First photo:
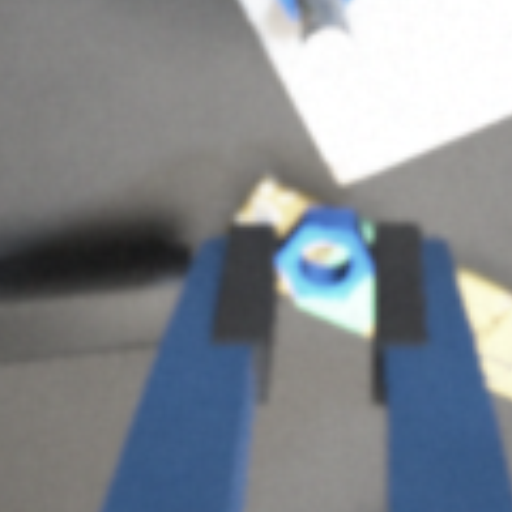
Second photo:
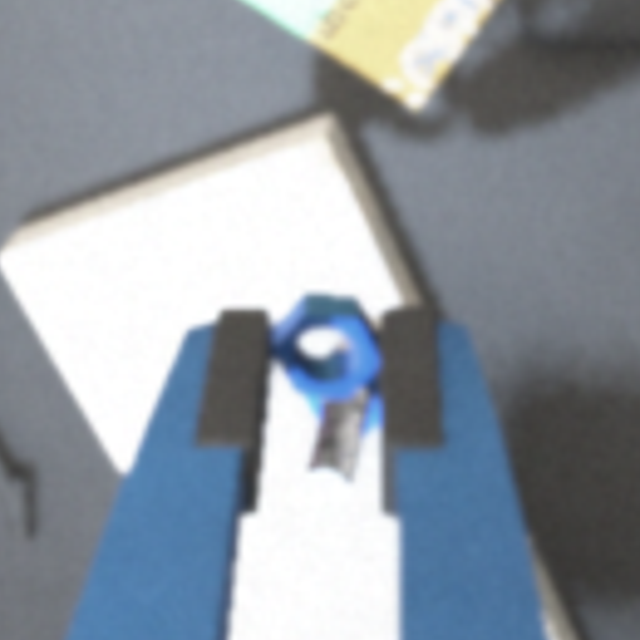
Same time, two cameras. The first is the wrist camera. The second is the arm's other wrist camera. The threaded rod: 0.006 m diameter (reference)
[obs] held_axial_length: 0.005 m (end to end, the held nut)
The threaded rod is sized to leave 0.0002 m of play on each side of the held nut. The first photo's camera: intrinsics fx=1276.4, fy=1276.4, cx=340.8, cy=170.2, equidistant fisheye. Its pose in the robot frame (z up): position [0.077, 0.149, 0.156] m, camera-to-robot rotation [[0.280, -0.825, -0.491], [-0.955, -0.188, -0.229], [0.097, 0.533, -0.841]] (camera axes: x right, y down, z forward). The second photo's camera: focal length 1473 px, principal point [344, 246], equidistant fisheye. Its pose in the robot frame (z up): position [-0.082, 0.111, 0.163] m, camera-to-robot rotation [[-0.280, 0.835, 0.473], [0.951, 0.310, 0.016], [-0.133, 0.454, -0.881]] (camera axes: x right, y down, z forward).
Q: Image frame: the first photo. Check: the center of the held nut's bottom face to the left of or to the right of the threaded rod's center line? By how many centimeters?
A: Left, 0.39 cm
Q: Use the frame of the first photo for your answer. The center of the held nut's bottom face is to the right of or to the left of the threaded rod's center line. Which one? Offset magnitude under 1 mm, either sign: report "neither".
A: Left
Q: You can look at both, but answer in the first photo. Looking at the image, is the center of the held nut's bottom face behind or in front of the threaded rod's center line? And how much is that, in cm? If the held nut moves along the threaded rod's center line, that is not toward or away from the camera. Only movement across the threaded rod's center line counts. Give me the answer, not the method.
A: Behind, 2.27 cm
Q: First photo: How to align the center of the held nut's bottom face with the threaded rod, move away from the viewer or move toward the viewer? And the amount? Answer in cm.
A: Toward, 2.27 cm
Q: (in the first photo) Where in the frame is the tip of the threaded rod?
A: [329, 53]
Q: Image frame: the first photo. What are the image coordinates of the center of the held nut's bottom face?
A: [326, 241]
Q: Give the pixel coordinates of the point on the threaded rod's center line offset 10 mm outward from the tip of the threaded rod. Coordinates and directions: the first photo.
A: [338, 97]
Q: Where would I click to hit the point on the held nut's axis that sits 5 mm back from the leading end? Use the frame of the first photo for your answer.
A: [325, 265]
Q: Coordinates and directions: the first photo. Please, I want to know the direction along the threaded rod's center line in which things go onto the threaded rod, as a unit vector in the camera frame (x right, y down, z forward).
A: [-0.10, -0.53, 0.84]
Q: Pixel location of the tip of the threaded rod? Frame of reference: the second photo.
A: [325, 492]
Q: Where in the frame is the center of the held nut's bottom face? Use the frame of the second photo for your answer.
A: [327, 330]
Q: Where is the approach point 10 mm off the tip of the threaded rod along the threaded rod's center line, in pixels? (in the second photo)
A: [311, 548]
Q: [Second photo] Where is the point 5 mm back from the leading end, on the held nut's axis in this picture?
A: [325, 357]
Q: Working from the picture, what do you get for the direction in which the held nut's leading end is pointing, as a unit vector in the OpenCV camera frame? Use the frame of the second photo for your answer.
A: [0.02, -0.50, 0.87]
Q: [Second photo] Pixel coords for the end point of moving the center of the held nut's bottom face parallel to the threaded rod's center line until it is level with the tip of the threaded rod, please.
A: [331, 315]
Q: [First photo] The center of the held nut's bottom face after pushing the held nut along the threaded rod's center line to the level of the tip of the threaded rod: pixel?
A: [324, 226]
